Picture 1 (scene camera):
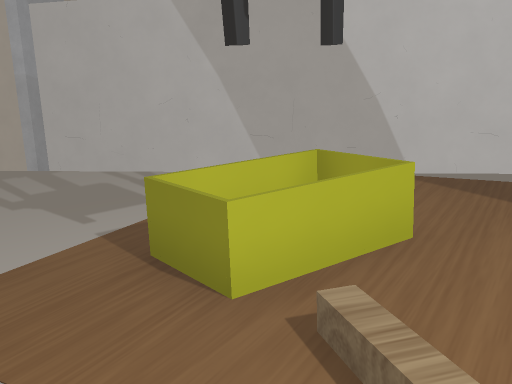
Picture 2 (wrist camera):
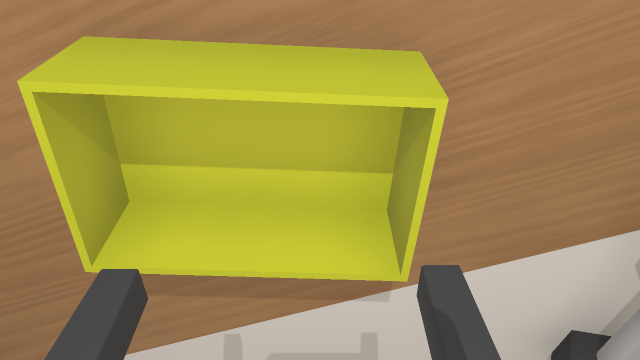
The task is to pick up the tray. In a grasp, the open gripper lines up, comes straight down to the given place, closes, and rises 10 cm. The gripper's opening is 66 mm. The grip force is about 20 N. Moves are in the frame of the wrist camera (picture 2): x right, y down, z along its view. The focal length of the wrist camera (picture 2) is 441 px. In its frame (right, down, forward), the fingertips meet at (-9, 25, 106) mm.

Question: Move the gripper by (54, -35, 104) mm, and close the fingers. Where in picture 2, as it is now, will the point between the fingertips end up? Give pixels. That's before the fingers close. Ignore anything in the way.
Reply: (413, 158)

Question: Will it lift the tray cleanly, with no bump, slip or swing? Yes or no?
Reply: Yes

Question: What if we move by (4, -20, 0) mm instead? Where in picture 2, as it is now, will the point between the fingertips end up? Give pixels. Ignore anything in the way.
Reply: (297, 198)

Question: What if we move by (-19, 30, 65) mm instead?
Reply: (247, 320)
